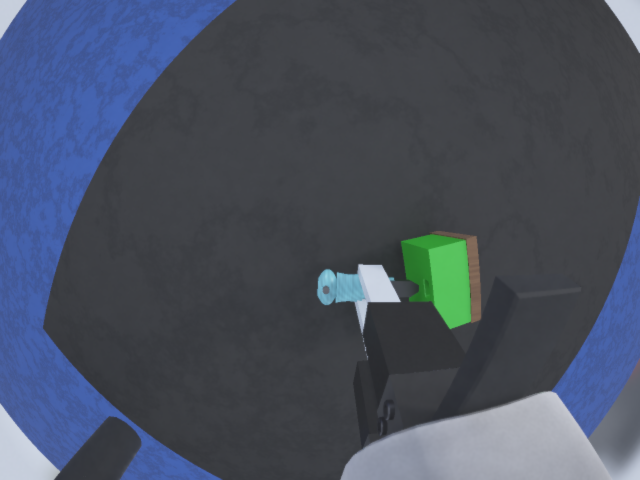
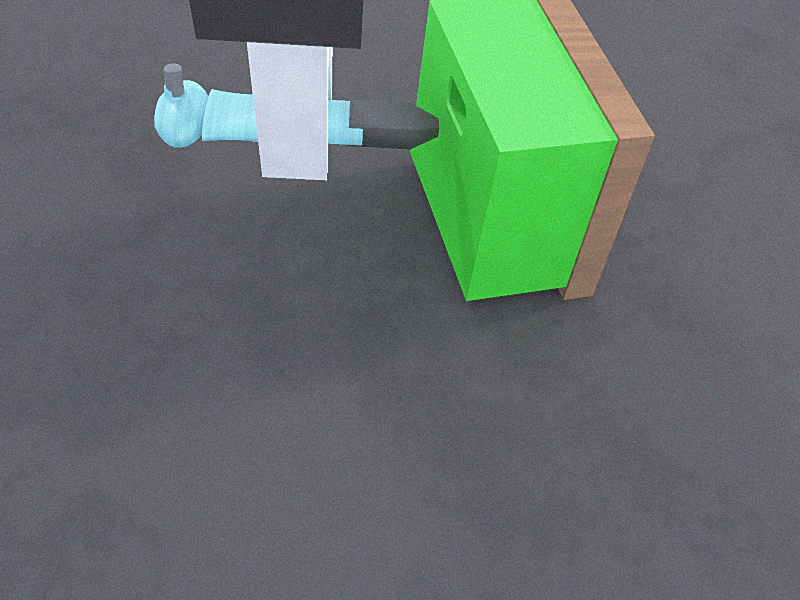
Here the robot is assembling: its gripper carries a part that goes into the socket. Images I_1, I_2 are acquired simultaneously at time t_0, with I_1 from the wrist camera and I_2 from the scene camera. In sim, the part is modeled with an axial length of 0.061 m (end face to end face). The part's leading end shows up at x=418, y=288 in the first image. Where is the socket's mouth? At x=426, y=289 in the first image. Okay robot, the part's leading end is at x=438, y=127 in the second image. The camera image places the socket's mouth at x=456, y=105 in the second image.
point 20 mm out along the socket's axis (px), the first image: x=395, y=297
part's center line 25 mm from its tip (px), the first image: x=378, y=288
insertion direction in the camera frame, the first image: [0.98, -0.21, 0.01]
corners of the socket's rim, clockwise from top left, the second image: x=450, y=75, x=465, y=109, x=461, y=135, x=446, y=102
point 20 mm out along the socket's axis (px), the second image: x=365, y=114
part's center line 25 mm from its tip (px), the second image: x=324, y=121
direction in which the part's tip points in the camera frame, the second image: [1.00, 0.04, 0.06]
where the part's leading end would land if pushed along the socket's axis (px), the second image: x=452, y=126
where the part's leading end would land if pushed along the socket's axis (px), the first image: x=423, y=287

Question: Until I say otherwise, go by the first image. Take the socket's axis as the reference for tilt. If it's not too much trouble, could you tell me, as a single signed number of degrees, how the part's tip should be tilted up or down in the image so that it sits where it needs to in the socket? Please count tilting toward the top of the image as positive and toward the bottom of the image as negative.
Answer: +14°

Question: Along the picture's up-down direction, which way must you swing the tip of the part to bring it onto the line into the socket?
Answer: Upward

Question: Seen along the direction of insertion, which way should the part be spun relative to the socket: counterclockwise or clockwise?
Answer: It should be spun clockwise.

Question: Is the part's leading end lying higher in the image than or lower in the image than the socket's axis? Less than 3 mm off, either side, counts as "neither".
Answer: neither

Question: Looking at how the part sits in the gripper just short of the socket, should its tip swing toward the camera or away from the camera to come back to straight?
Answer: Its tip should swing 4° toward the camera.

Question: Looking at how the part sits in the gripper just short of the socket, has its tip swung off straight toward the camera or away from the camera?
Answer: Its tip has swung 4° away from the camera.

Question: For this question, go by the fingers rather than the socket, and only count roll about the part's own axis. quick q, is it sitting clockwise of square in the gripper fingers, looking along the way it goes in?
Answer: no

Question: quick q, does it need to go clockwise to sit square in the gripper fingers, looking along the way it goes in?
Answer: yes

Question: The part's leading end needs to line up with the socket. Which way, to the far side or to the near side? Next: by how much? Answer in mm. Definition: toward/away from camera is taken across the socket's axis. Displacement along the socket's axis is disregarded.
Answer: near side, 5 mm

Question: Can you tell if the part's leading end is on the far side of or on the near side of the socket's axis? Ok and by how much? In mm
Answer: far side, 5 mm
